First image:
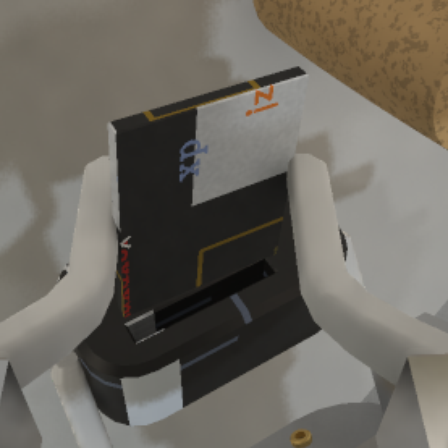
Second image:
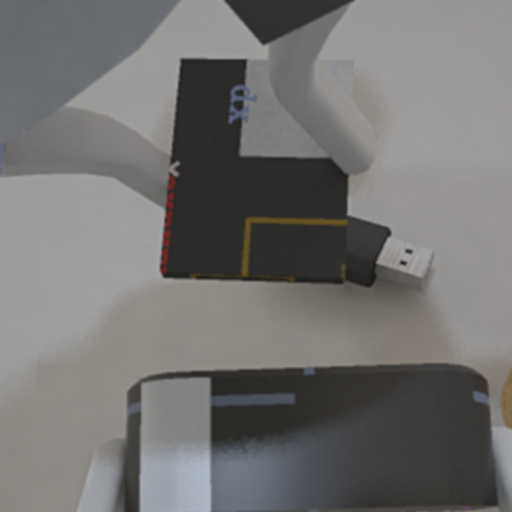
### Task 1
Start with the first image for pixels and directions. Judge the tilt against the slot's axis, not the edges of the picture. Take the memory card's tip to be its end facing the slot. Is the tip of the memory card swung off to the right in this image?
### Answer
No.
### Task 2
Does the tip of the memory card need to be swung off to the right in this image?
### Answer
Yes.
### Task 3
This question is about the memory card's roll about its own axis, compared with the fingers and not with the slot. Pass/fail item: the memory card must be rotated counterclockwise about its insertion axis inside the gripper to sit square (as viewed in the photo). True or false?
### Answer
False
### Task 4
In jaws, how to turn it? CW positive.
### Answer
+28.7°
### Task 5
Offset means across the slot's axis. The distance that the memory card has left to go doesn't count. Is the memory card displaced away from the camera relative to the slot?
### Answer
No
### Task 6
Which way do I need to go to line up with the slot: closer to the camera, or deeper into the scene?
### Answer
Deeper into the scene.
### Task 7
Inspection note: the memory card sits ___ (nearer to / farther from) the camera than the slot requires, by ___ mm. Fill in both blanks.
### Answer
Nearer to, 5 mm
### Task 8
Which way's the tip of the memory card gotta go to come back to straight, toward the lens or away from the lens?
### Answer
Away
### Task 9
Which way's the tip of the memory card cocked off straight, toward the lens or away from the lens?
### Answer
Toward
